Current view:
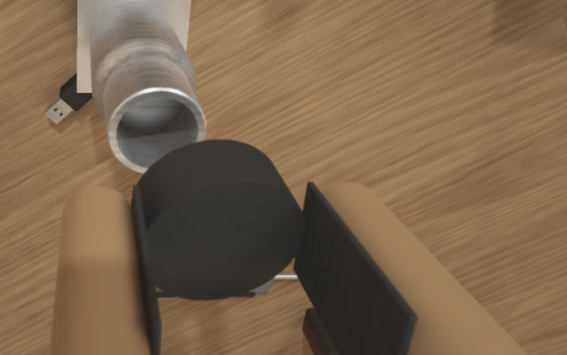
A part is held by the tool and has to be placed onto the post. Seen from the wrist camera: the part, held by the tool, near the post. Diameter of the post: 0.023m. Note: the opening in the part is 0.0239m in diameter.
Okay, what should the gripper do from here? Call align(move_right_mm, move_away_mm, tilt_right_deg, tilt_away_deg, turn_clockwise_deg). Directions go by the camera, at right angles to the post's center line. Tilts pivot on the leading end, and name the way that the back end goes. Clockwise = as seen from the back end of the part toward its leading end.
align(-5.3, -3.2, -1, -6, 0)
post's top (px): (157, 134)
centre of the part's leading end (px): (204, 199)
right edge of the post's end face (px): (203, 119)
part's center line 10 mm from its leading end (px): (221, 240)
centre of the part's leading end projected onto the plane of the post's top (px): (183, 138)
